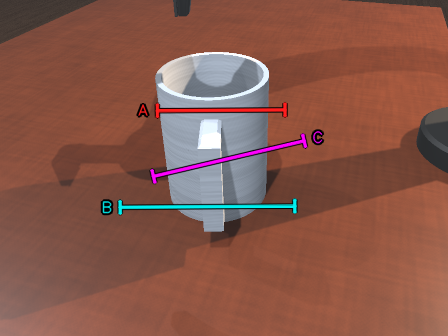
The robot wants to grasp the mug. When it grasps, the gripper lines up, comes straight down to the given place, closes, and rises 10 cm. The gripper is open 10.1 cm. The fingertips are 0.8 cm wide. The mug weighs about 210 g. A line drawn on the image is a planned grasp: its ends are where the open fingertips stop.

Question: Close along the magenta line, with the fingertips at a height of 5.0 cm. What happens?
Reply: It's held firmly, and lifts cleanly.
